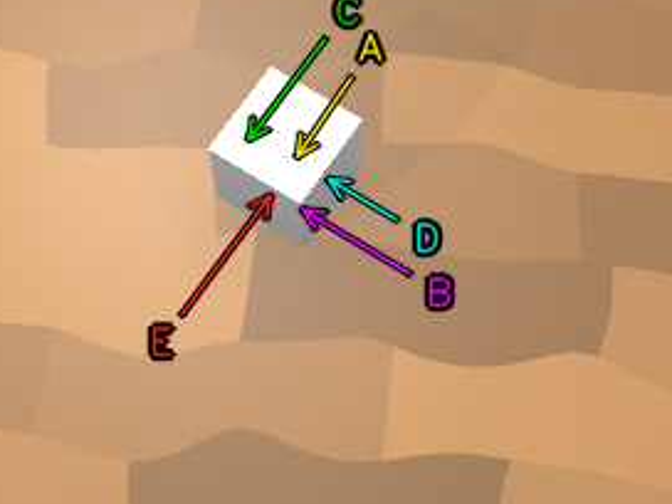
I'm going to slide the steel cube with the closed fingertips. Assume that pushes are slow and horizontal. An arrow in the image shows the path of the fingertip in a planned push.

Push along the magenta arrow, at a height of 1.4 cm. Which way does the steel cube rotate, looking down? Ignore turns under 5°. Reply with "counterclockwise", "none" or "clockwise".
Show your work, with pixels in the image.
The push goes from [409, 273] to [303, 210].
In the image, it goes mostly left.
The center of mass is at [287, 158].
The push's line passes below the center of mass.
Pushing left, below the center of mass, turns it clockwise.
Answer: clockwise
